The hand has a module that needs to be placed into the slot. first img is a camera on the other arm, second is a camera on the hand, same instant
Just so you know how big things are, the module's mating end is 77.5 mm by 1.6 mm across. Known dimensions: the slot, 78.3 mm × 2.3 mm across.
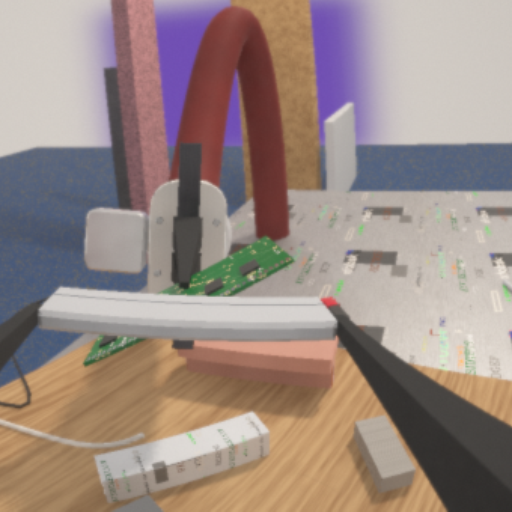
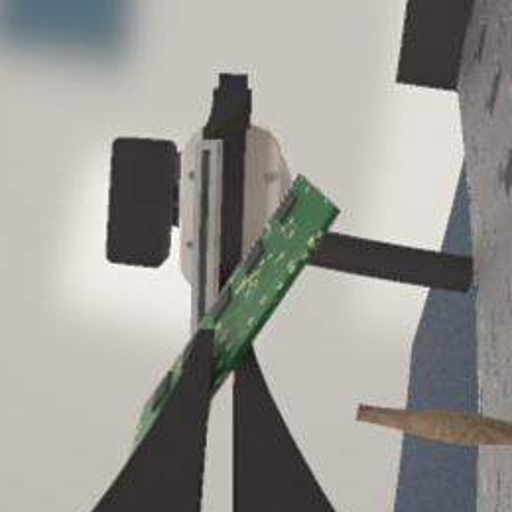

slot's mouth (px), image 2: [201, 292]
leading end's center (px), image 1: [186, 317]
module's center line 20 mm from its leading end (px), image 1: [187, 301]
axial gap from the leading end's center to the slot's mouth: 3.9 mm
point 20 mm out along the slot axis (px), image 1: [189, 286]
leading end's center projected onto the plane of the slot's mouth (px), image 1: [186, 321]

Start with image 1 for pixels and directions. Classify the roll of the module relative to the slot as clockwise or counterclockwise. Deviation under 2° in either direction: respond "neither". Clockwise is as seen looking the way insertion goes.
clockwise
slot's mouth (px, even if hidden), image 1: [188, 304]

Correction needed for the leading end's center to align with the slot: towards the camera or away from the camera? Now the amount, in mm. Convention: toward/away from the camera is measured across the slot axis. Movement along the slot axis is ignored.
5.7 mm towards
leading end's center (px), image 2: [221, 296]

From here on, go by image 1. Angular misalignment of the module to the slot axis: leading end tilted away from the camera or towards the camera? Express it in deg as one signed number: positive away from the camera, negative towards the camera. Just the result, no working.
-3

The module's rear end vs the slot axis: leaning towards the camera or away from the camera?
away

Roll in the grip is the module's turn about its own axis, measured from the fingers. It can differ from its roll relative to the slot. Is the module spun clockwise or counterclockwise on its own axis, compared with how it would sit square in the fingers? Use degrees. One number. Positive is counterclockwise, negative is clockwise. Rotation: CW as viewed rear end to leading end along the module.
-30
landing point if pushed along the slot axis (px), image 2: [222, 292]
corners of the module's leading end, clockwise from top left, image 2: [295, 178], [300, 181], [152, 401], [147, 398]

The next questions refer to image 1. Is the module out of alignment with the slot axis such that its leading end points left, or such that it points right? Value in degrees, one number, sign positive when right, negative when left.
0

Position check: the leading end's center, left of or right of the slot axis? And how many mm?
0.3 mm left
